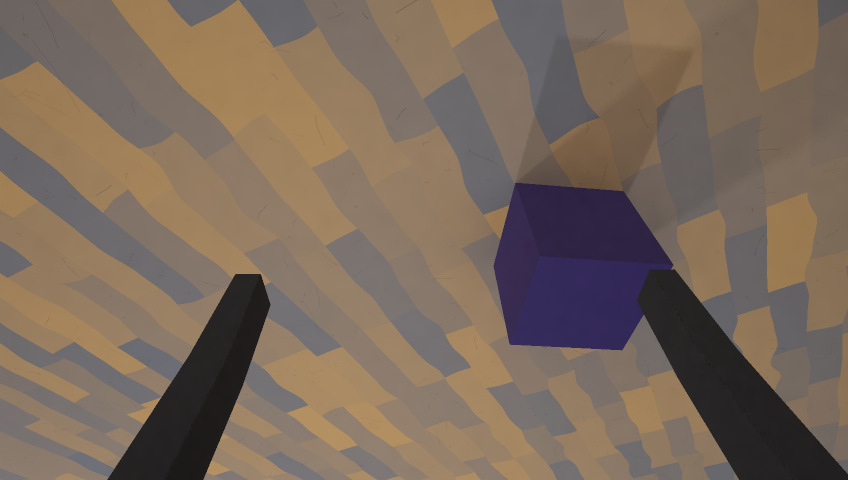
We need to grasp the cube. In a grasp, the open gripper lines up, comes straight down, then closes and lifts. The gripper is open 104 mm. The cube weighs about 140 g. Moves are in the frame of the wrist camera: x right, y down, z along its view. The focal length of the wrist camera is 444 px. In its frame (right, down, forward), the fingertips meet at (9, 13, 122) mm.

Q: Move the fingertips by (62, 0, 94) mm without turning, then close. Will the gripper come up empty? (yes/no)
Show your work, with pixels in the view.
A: Open fingertips: (463, 268) and (675, 265)
Their height above the table: 24 mm
Way in: clear.
The fingers overlap it by 30 mm from their tips.
Width at the pads: 54 mm
Once gripped, the pads press on it about 5° from head-on.
Weight: about 140 g
Center of mass: (568, 265), 3 mm horizontally from the middle of where it's gripped
The pads can hold that.
Answer: no

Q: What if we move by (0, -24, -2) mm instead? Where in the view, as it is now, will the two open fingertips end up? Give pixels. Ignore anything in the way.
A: (262, 202) and (647, 198)

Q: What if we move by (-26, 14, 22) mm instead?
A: (209, 326) and (529, 322)
